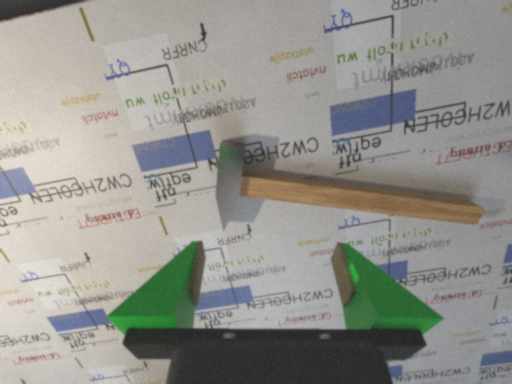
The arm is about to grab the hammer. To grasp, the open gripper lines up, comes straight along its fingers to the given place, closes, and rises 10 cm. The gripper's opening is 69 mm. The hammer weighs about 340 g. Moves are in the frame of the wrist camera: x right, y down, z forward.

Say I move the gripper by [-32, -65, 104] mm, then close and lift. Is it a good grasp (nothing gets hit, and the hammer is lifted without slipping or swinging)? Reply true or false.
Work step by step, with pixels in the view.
Open fingertips: [193, 155] and [266, 157]
Their height above the table: 11 mm
Way in: clear.
The fingers overlap it by 15 mm from their tips.
Width at the pads: 24 mm
Once gripped, the pads press on it head-on.
Weight: about 340 g
Center of mass: [251, 182]
The pads can hold that.
Answer: true

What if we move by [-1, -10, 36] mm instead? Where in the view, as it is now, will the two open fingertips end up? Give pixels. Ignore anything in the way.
[214, 221] and [316, 223]

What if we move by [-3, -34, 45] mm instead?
[212, 186] and [309, 188]

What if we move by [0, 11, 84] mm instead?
[224, 239] and [303, 240]

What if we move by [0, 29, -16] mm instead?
[197, 317] and [343, 318]

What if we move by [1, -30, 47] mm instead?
[219, 192] and [315, 193]

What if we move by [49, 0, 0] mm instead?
[295, 249] and [423, 250]

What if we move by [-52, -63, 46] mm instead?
[144, 146] and [241, 148]

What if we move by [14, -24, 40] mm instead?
[237, 201] and [336, 202]
